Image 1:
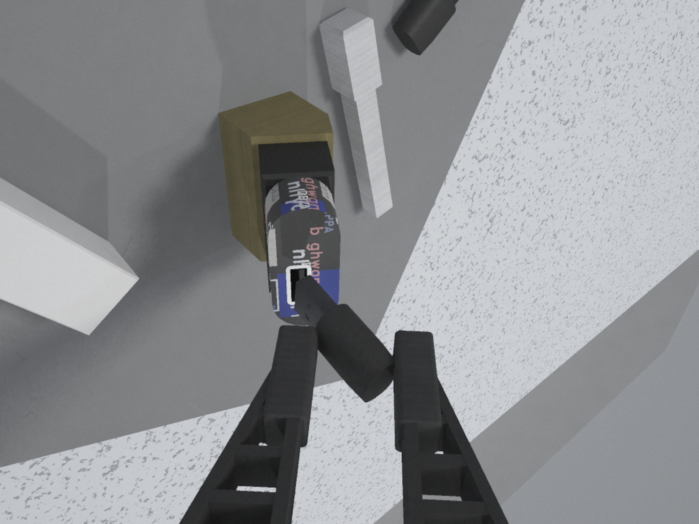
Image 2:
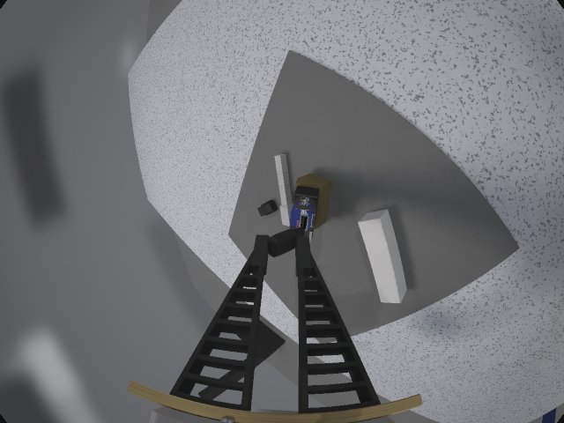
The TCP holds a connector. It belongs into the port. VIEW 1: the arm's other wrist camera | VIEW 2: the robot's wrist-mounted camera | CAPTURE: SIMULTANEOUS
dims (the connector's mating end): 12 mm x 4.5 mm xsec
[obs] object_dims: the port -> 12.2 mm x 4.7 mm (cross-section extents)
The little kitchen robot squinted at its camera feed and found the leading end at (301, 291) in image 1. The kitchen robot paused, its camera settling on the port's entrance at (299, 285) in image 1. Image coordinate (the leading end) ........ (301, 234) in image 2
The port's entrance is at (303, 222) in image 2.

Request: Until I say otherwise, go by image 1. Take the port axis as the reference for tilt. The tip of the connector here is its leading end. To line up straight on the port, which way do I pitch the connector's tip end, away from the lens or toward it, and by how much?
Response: Away from the lens, 15.5°

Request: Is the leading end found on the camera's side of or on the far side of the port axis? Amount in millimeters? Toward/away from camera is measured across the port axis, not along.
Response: Camera's side, 5.5 mm

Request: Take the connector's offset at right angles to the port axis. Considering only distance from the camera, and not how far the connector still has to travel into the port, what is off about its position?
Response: It is too close to the camera

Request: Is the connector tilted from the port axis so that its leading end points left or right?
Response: Left

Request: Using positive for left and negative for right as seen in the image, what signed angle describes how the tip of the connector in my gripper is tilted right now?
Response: 29.0°

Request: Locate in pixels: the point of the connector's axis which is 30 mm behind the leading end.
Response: (376, 377)

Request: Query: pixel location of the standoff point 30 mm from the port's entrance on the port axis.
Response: (310, 370)

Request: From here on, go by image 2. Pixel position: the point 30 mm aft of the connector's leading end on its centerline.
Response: (274, 246)

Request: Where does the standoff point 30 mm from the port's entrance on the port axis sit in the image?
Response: (297, 246)

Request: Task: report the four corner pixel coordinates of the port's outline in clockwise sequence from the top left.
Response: (301, 215), (307, 216), (306, 229), (300, 228)

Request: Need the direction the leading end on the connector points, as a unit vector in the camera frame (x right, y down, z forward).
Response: [0.67, -0.18, 0.72]

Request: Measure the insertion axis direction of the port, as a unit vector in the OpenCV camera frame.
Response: [0.22, -0.50, 0.84]

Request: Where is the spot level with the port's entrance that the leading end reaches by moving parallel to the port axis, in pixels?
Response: (303, 228)

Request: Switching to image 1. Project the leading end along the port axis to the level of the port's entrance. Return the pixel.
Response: (298, 269)
